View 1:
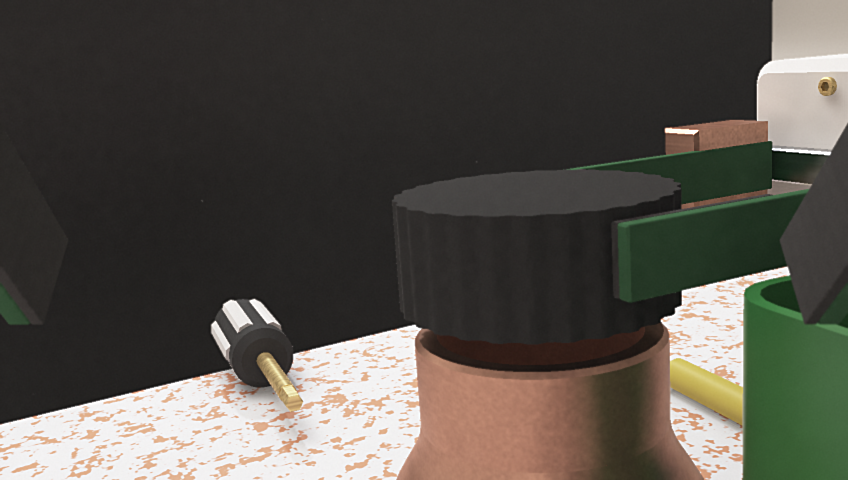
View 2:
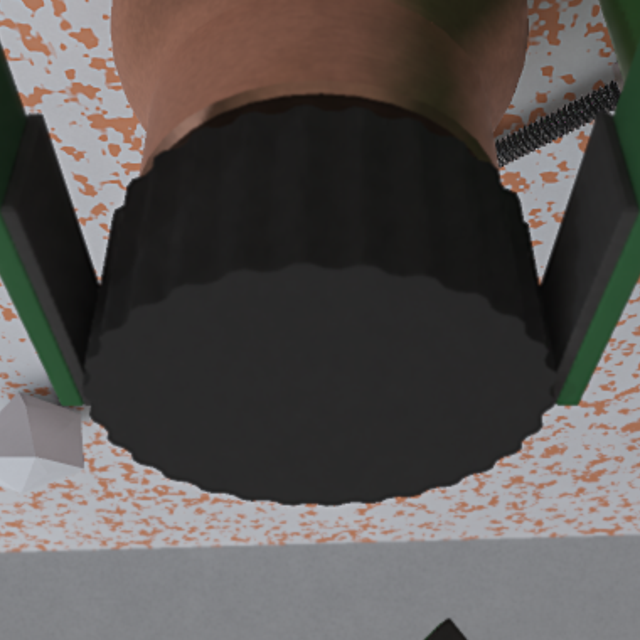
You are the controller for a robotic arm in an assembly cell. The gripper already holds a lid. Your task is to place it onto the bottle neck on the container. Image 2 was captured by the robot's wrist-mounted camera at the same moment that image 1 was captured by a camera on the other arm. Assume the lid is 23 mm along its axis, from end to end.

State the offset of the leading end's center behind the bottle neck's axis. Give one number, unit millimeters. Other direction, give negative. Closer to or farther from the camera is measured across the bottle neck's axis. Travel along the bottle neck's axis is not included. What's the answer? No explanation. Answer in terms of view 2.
-0.1
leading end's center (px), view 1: (538, 298)
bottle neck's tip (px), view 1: (539, 328)
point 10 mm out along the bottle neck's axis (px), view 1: (536, 282)
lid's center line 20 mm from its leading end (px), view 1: (534, 203)
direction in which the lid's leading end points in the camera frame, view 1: [0.07, 0.98, 0.20]
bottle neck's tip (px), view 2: (319, 232)
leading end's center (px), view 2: (319, 267)
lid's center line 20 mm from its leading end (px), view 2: (319, 391)
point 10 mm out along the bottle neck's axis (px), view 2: (319, 287)
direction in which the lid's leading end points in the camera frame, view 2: [0.00, -0.81, 0.58]
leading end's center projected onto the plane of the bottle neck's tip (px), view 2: (319, 231)
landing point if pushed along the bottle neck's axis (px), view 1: (539, 328)
